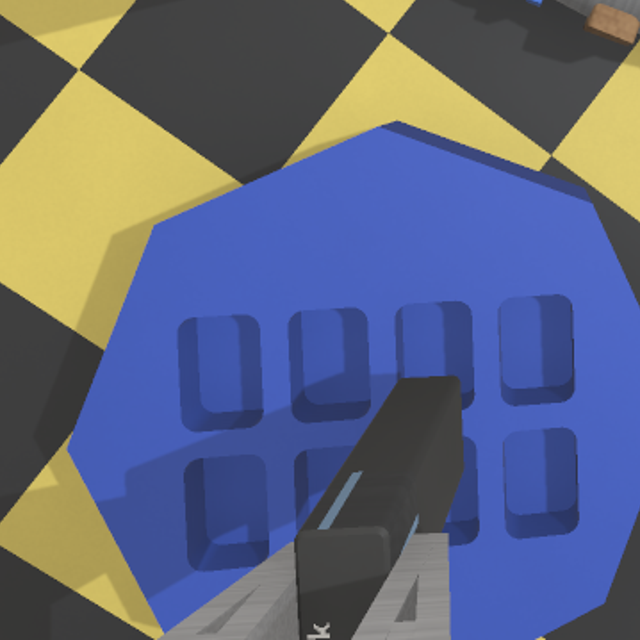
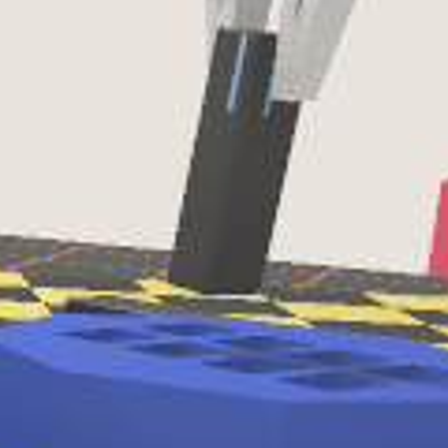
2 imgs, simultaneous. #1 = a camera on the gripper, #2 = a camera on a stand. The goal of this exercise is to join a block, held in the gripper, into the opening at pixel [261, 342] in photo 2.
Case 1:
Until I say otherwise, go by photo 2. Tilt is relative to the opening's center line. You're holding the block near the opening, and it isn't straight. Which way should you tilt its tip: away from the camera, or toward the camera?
toward

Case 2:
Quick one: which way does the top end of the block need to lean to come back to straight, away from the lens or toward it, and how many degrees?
Away from the lens, 2.3°

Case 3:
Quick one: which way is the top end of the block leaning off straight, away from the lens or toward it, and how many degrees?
Toward the lens, 2.3°

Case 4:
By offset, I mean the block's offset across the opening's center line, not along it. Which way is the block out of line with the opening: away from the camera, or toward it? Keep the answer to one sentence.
It is out of line toward the camera.

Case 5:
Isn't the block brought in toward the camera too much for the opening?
Yes

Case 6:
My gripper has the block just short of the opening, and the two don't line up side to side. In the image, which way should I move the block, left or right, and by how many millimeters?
Right, 9.7 mm

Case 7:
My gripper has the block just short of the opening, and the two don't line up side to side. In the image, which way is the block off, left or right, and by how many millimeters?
Left, 9.7 mm

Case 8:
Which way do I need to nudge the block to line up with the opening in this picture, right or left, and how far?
Right, 9.7 mm

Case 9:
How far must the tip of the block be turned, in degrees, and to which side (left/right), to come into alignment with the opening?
4.9 degrees, right

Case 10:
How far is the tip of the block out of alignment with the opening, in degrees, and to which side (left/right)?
4.9 degrees, left

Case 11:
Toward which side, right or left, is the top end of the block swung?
right
